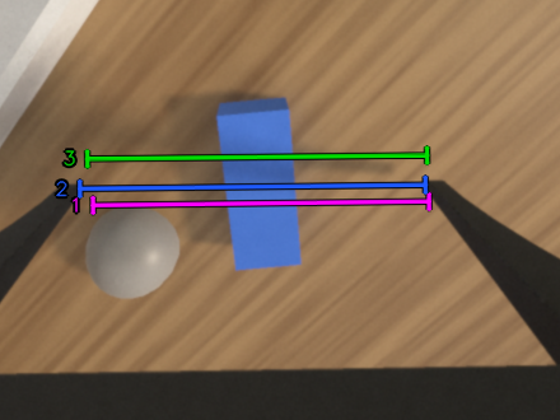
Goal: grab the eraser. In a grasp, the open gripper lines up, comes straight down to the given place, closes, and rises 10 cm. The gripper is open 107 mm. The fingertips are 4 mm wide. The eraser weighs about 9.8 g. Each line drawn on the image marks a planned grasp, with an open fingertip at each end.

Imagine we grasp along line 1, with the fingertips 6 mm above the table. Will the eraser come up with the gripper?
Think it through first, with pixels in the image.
Open fingertips: [93, 205] and [429, 201]
Way in: clear.
The fingers overlap it by 5 mm from their tips.
Width at the pads: 20 mm
Once gripped, the pads press on it about 5° from head-on.
Weight: about 9.8 g
Center of mass: [260, 184], 7 mm horizontally from the middle of where it's gripped
The pads can hold that.
Answer: Yes.
